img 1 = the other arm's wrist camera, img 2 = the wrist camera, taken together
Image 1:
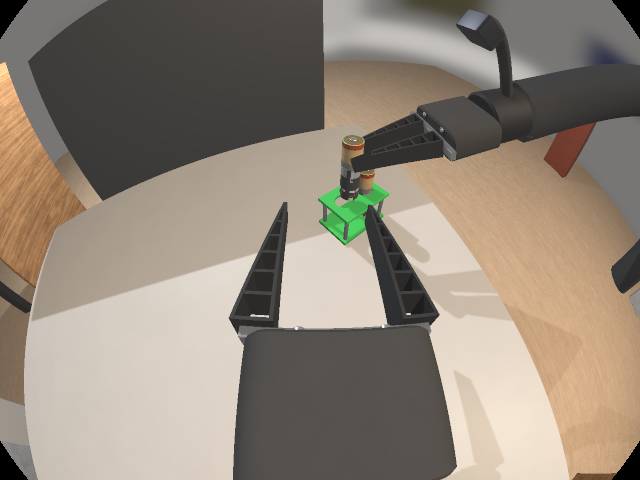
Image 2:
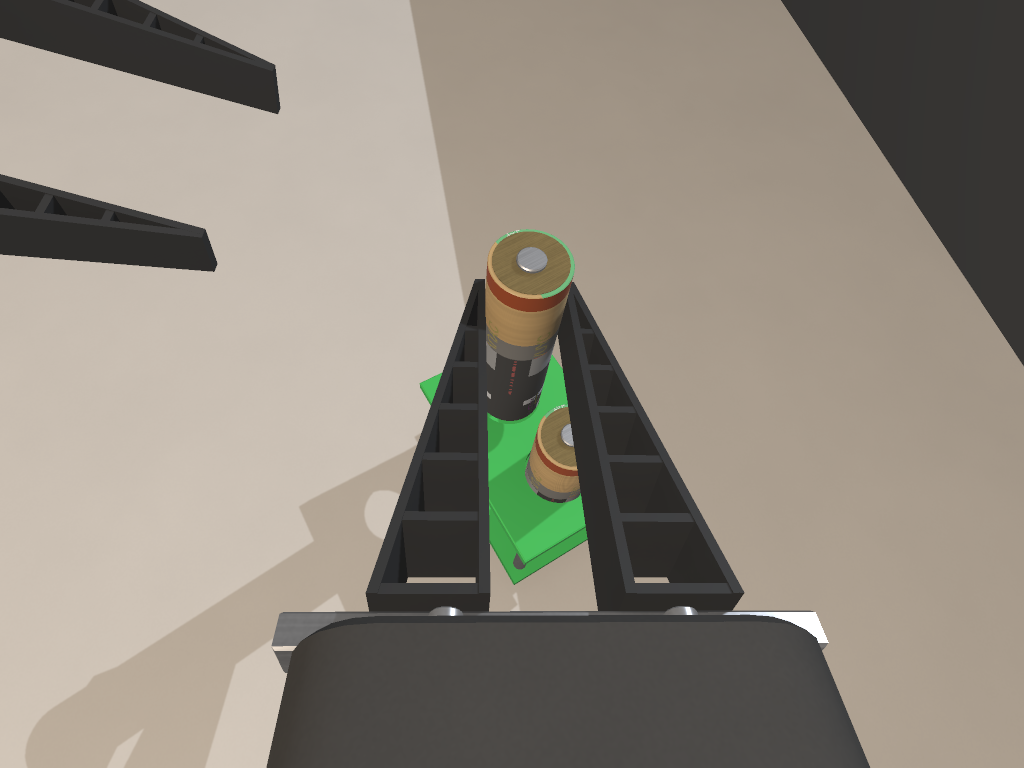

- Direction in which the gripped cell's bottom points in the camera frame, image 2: [-0.07, 0.47, 0.88]
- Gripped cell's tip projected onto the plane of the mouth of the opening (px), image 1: (348,200)
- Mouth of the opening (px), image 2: (508,395)
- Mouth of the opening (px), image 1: (344,200)
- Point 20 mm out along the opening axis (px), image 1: (345,187)

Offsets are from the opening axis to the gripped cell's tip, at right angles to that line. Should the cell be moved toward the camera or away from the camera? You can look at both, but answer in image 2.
away from the camera

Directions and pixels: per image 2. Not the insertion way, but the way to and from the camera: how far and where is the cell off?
4 mm too close to the camera
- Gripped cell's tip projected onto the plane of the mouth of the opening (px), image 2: (506,406)
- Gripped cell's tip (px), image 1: (348,194)
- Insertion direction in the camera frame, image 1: [0.02, 0.59, 0.81]
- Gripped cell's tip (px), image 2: (509,393)
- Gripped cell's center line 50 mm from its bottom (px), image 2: (523,309)
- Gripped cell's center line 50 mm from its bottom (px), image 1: (352,157)
